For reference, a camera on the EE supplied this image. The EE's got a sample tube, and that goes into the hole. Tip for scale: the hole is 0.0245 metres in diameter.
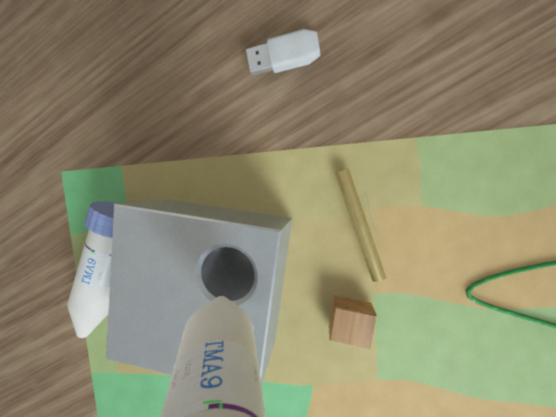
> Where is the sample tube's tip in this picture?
(221,302)

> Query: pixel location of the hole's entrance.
(226,275)

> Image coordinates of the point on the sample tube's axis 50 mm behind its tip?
(214,406)

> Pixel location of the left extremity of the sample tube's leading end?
(213,303)

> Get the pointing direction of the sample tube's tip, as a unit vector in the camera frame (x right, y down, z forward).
[-0.18, -0.21, 0.96]

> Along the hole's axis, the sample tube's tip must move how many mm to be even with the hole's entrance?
3.1 mm

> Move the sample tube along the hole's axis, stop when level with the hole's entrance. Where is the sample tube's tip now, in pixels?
(223,299)

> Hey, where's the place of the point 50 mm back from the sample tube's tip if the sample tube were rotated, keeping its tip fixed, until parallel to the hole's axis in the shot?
(146,389)

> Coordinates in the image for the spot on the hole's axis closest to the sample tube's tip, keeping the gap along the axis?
(223,278)

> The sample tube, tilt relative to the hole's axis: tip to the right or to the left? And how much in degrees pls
Left, 19 degrees

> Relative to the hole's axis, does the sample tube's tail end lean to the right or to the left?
Right

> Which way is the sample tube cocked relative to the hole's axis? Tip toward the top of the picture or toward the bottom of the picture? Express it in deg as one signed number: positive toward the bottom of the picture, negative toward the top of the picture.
-6

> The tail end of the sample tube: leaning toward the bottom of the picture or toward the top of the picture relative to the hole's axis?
Down

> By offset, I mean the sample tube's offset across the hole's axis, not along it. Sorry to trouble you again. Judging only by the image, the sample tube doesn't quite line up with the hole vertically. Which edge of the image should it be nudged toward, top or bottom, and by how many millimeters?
Top, 10.8 mm

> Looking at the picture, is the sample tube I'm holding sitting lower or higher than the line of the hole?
lower
